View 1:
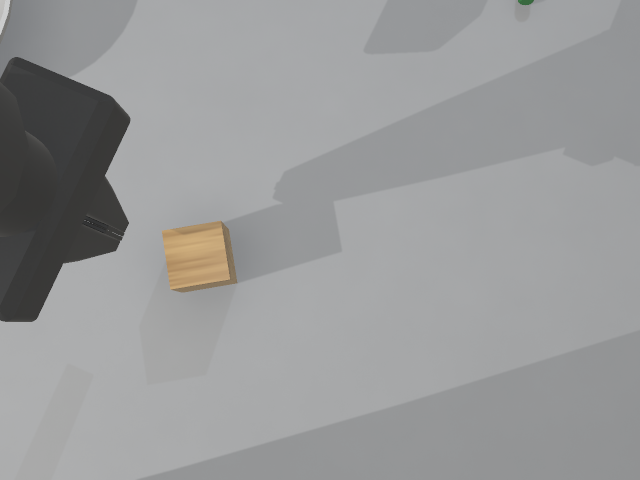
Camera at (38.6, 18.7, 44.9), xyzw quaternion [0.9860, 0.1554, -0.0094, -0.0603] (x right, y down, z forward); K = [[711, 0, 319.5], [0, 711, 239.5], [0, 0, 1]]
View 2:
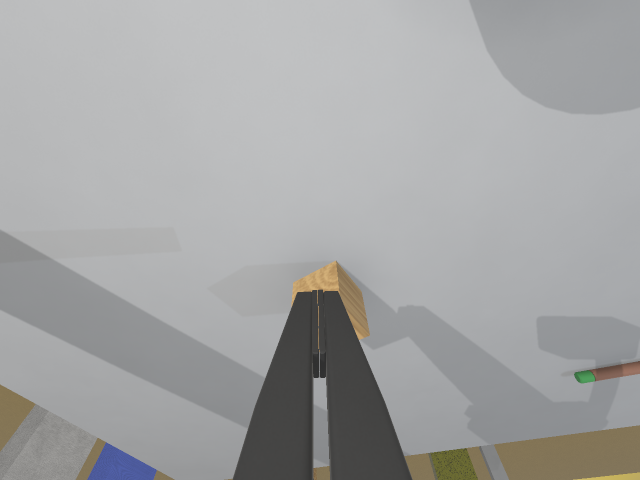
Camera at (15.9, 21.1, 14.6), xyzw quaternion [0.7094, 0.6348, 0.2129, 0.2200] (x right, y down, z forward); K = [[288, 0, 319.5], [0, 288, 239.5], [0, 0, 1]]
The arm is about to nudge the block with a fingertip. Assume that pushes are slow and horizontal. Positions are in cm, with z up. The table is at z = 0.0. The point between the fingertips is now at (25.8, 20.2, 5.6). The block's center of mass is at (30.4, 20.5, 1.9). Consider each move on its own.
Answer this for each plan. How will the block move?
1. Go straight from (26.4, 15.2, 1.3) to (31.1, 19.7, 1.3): It slides, and turns counterclockwise by about 50° (seen from above).
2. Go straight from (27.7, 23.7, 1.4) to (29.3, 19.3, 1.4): It slides, and turns counterclockwise by about 55° (seen from above).
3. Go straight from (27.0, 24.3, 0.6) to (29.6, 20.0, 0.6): It slides, and turns counterclockwise by about 55° (seen from above).
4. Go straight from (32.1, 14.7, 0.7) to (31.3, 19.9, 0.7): It slides, and turns counterclockwise by about 25° (seen from above).
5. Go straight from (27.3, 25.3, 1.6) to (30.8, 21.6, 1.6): It slides, and turns clockwise by about 30° (seen from above).
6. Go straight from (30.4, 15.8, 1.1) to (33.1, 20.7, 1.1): It slides, and turns counterclockwise by about 30° (seen from above).
